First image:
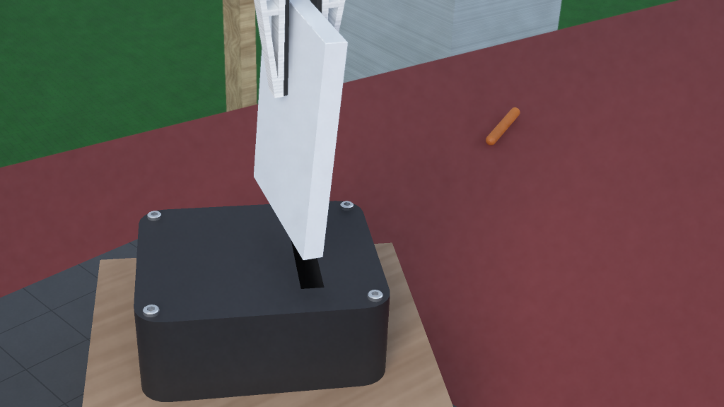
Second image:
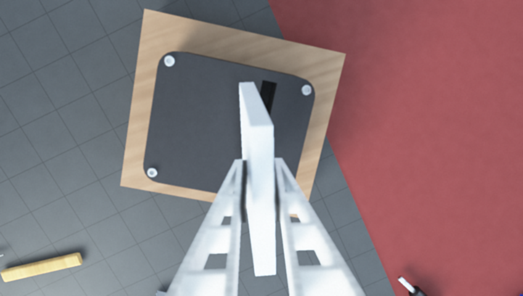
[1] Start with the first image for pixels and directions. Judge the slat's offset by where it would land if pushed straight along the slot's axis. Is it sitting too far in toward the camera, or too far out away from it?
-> Too far in toward the camera

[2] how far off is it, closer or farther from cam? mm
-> closer, 1.2 mm

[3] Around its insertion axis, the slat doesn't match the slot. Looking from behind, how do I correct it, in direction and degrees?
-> Clockwise by 14.0°

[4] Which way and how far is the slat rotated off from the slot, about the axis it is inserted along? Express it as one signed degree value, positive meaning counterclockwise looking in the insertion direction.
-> +14.0°

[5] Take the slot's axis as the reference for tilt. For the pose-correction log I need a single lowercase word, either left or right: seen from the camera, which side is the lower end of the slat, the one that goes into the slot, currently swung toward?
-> left

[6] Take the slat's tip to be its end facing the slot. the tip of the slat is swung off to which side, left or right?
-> left

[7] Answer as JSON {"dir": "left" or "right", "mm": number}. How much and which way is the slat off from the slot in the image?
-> {"dir": "left", "mm": 5.9}

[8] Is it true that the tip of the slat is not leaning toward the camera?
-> Yes

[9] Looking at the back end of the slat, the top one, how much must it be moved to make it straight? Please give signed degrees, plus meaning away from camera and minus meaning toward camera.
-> +4.5°
